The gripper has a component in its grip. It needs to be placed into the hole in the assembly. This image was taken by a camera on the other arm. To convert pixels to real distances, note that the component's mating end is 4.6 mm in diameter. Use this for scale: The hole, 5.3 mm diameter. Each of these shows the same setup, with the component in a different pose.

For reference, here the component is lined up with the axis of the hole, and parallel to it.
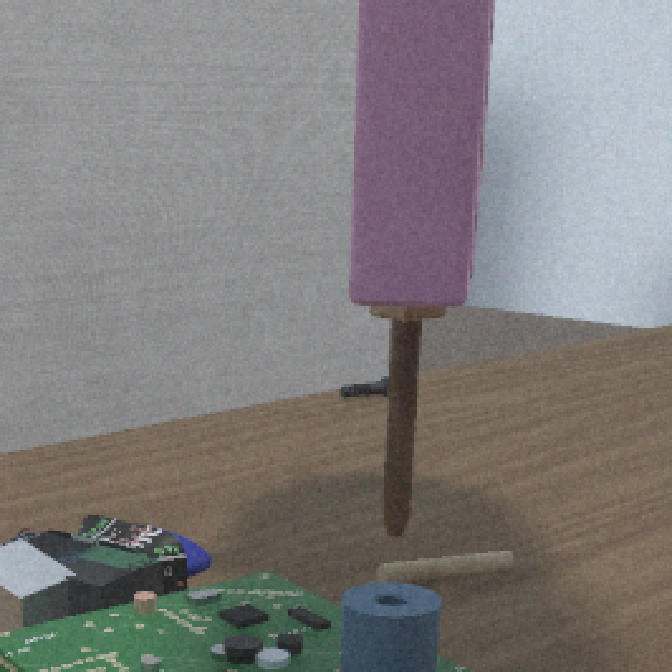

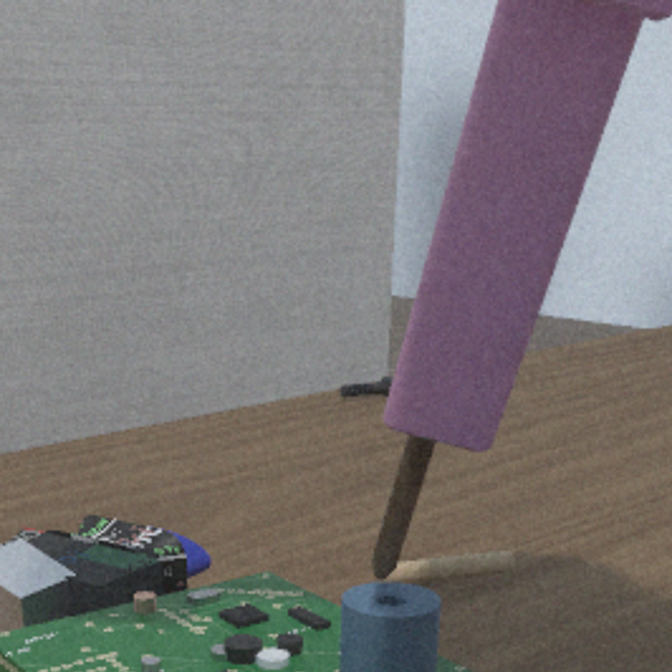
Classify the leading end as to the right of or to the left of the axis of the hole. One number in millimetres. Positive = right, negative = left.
-2.2
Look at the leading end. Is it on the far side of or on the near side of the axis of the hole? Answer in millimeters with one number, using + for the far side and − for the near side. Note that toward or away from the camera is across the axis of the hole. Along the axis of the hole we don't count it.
10.0
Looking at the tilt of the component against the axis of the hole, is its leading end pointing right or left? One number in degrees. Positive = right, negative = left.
-12
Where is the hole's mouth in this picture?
(391, 598)

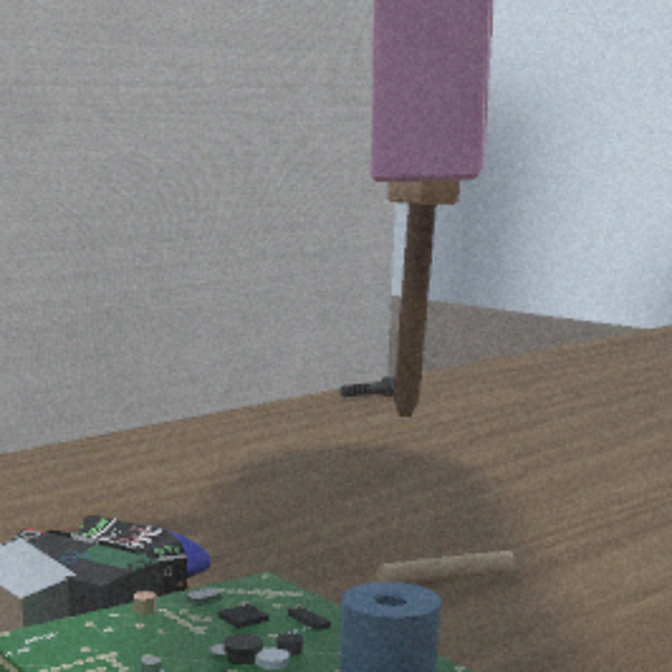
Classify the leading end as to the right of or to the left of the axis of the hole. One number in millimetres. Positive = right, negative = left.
0.5
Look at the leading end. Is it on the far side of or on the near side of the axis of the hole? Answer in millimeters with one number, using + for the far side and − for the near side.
23.1
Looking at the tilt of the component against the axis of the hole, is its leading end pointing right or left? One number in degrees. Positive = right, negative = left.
-1
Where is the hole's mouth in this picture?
(391, 598)

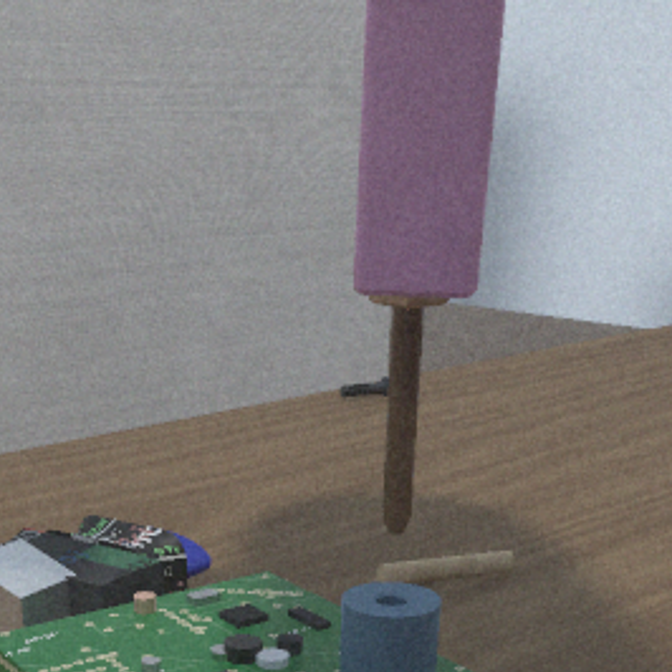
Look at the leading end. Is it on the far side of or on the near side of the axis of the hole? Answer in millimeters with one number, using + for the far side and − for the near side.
-7.8
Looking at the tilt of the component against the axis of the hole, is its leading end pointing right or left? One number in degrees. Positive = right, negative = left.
0
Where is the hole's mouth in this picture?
(391, 598)

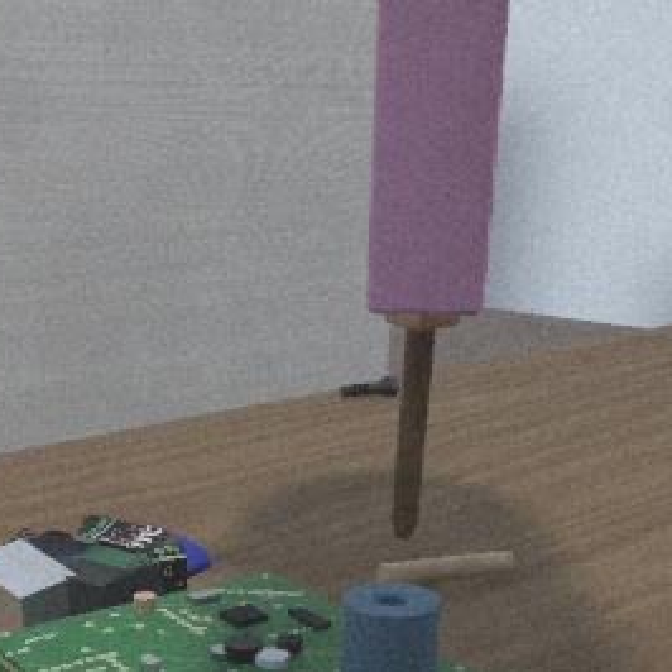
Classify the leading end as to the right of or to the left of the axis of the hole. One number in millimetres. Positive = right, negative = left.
1.4
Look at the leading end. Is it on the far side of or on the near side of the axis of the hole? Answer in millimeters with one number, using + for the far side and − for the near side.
3.4
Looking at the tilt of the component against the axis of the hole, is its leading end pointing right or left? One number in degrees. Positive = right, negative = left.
-1
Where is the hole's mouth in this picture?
(391, 598)

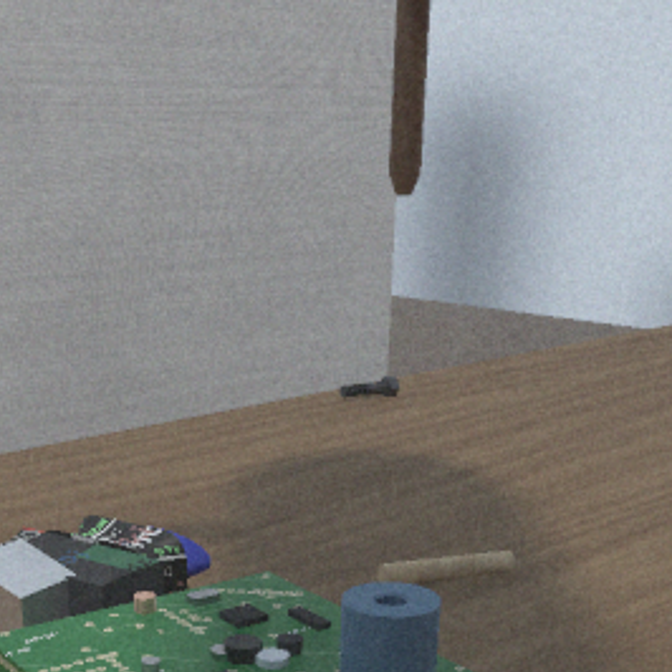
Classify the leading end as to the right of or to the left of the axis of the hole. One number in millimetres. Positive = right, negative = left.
-1.5
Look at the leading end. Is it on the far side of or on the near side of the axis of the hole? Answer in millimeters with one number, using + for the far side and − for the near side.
0.1
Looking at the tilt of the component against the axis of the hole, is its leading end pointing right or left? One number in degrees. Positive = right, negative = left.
0
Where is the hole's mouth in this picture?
(391, 598)

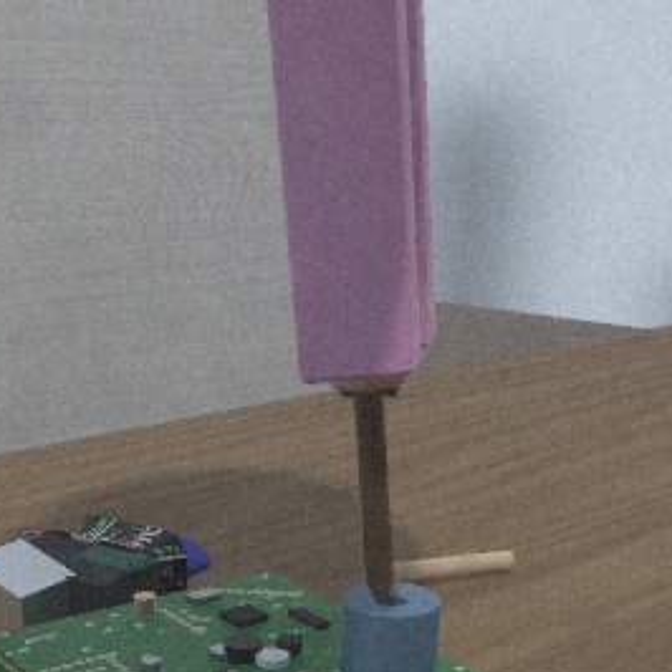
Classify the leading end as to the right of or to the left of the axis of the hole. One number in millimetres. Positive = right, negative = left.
-1.7
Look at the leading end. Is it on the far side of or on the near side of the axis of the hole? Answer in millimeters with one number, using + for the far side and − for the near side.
-3.9
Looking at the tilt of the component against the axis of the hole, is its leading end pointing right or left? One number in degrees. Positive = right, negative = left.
6
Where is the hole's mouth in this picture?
(391, 598)

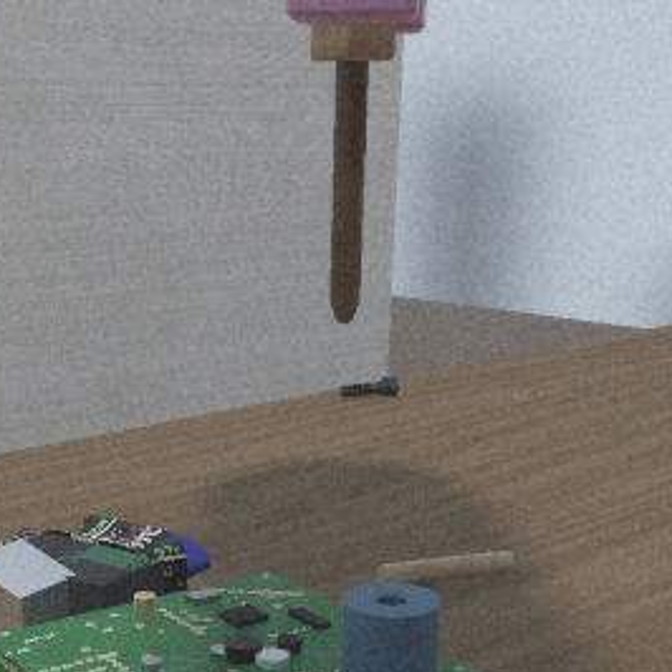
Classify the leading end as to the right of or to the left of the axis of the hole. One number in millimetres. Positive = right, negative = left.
-9.5
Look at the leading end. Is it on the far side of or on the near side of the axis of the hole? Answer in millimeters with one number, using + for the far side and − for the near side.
-1.2
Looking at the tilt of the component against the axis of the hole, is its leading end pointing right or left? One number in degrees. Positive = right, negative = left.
0
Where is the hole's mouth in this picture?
(391, 598)
